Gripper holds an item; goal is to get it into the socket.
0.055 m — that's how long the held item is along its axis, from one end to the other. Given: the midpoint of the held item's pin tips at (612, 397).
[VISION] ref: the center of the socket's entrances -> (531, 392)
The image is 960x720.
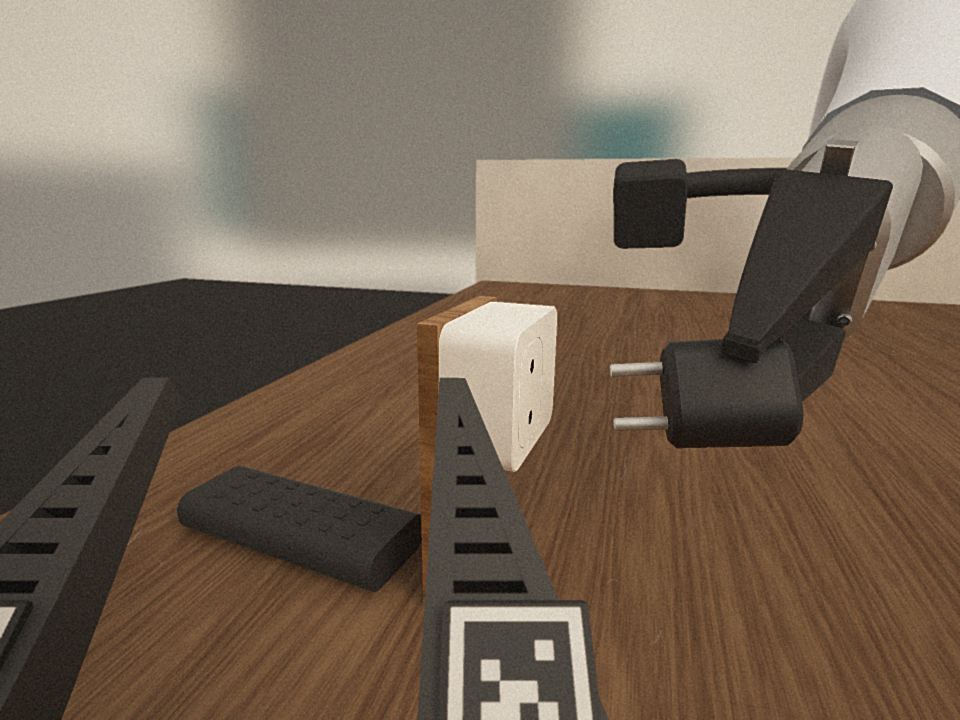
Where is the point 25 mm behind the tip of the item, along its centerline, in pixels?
(688, 394)
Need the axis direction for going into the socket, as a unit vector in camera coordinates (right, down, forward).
[-0.94, -0.11, 0.34]
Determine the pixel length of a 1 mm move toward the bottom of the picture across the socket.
2.8
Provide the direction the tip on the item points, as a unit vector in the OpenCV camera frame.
[-0.98, 0.05, 0.18]
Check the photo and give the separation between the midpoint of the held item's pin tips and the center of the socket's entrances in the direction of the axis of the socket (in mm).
27.4
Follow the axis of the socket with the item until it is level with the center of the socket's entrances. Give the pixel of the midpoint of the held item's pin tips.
(534, 387)
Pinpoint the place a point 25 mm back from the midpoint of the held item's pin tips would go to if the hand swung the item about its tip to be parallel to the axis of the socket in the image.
(689, 407)
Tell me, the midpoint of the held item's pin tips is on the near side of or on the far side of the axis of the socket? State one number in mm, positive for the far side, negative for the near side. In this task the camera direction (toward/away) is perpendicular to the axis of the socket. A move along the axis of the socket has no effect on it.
+3.9
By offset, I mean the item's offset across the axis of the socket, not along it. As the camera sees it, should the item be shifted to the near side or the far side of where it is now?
the near side
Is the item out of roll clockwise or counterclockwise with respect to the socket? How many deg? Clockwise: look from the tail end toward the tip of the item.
34° clockwise
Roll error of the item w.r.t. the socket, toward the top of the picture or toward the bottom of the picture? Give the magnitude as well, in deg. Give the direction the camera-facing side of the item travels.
34° up
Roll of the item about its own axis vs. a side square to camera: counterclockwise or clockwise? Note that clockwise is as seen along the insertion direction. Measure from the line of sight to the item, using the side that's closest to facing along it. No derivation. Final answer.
Clockwise
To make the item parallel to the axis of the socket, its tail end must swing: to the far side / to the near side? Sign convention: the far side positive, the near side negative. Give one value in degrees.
-9
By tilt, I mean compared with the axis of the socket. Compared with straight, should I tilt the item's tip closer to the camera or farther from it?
Farther from the camera.
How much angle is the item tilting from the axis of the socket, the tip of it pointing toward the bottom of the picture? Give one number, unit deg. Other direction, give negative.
+10
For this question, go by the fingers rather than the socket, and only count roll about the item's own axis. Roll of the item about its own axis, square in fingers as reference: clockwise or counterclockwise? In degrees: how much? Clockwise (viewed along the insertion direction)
31° counterclockwise
